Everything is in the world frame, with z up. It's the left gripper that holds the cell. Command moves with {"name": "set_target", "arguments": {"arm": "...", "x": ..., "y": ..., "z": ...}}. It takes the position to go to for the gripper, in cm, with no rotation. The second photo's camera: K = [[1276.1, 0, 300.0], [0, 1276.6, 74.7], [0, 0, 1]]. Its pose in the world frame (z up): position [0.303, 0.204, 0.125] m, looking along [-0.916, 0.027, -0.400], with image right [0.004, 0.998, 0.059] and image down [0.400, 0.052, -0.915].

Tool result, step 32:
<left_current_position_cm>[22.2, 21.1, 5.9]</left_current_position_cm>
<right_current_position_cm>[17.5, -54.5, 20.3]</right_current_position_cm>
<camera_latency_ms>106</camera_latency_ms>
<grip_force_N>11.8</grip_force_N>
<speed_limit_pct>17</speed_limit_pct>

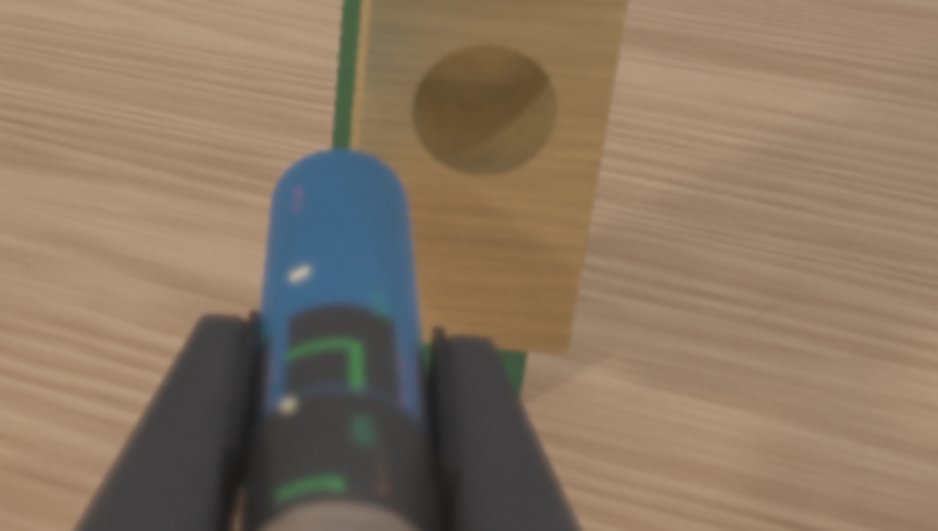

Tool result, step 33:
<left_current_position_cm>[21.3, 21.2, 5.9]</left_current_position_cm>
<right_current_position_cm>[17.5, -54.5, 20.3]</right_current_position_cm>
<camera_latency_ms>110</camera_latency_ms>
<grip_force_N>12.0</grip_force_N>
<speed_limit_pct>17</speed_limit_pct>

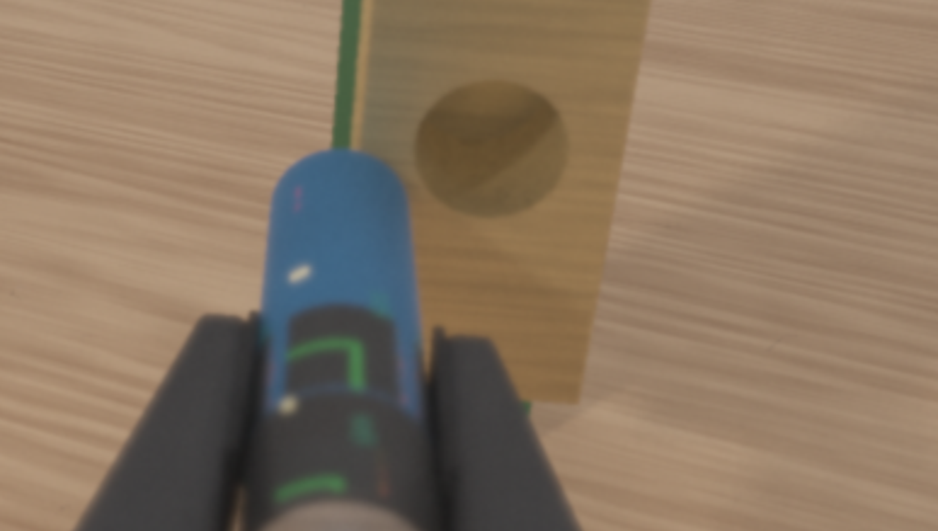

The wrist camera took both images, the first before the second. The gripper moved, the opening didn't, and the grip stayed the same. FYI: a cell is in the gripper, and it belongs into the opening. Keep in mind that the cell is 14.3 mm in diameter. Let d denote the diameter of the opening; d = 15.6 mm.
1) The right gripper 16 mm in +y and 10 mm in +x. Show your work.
Now at [17.5, -54.5, 20.3]
Move by [1.0, 1.6, 0.0]
x: 17.5 + 1.0 = 18.5
y: -54.5 + 1.6 = -52.9
z: 20.3 + 0.0 = 20.3
Final answer: {"name": "set_target", "arguments": {"arm": "right", "x": 18.5, "y": -52.9, "z": 20.3}}

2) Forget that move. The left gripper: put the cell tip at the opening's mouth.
{"name": "set_target", "arguments": {"arm": "left", "x": 21.4, "y": 22.7, "z": 6.7}}
